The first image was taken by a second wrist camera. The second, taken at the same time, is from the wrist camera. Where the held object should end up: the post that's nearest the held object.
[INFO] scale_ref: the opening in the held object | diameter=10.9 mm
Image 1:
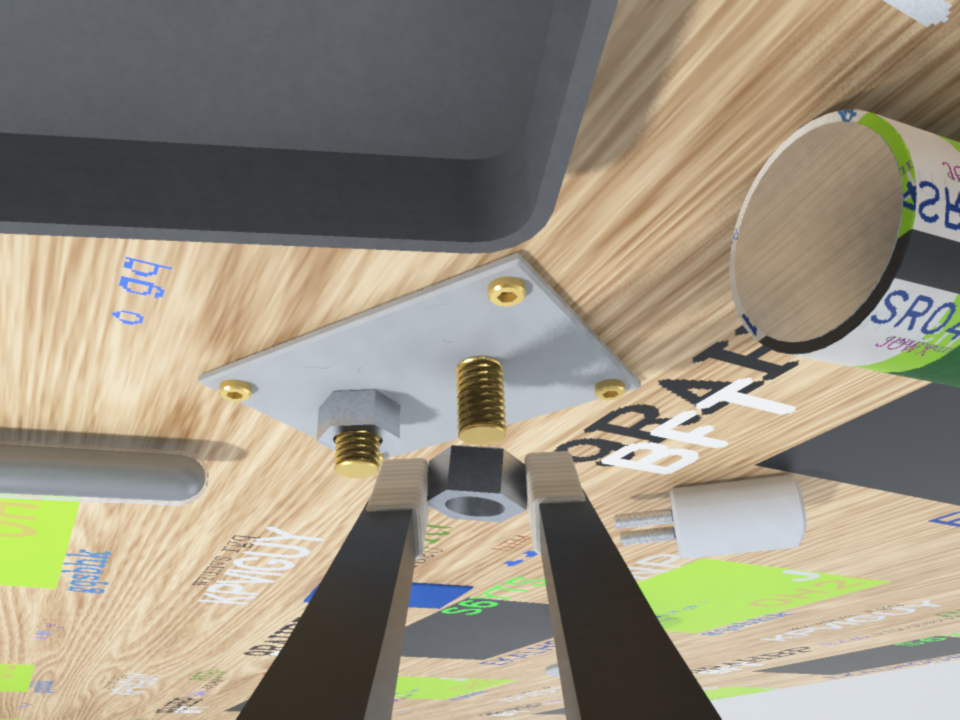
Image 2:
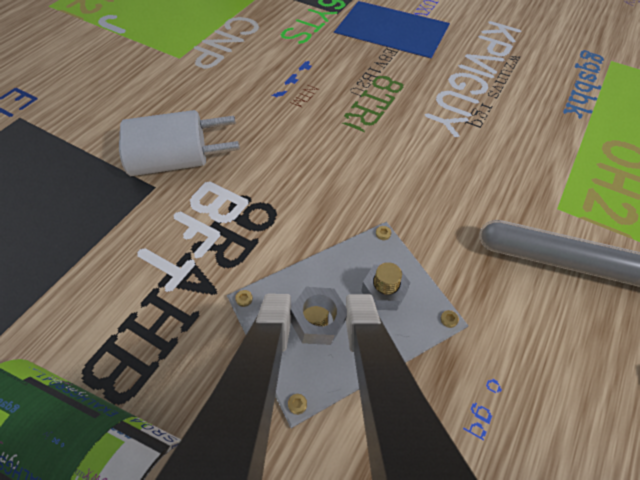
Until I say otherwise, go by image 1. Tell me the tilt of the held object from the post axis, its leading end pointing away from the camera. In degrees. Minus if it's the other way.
0.0
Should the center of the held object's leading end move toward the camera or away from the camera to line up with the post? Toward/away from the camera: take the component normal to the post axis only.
Away
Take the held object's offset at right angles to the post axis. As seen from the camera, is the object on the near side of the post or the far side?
near
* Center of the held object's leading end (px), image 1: [479, 462]
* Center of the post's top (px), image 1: [482, 436]
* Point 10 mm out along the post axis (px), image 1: [484, 484]
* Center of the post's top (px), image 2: [315, 309]
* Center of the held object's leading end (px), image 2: [316, 321]
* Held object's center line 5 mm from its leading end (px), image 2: [318, 314]
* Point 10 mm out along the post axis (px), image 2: [314, 297]
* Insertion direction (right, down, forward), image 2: [-0.01, 0.56, 0.83]
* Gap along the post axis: 8.8 mm
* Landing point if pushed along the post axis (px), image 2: [316, 331]
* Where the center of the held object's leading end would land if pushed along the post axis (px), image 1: [477, 419]
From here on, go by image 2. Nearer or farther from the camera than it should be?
nearer
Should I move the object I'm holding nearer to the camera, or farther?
I should move it farther.
